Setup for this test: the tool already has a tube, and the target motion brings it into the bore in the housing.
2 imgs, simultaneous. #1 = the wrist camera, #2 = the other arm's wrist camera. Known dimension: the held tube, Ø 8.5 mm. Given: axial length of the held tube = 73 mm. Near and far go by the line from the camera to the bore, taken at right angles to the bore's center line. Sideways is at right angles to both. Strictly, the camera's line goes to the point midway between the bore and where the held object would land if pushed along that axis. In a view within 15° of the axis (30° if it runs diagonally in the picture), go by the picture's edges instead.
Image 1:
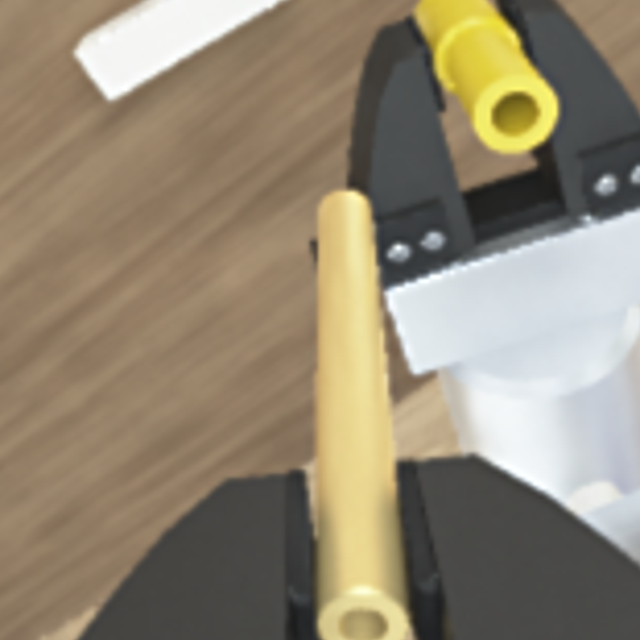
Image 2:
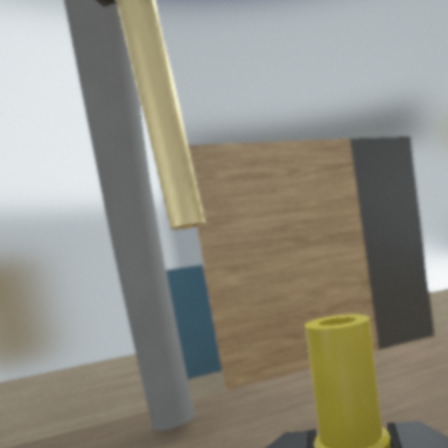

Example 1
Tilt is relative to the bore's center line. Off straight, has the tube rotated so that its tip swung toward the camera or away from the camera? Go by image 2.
Toward the camera
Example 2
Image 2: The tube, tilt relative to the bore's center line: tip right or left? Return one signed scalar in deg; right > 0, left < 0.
+4
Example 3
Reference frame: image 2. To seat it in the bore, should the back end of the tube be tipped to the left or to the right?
right
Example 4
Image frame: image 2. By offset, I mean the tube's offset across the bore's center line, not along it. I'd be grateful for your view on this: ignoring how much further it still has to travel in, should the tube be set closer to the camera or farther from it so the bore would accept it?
closer
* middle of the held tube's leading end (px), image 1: [344, 214]
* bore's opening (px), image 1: [515, 114]
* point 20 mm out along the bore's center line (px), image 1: [548, 162]
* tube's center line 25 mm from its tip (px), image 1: [348, 307]
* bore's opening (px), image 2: [337, 321]
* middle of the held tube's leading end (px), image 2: [188, 226]
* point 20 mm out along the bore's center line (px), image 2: [326, 236]
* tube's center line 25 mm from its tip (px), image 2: [164, 124]
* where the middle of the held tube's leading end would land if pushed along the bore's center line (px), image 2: [204, 332]
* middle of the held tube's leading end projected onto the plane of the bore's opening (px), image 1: [329, 141]
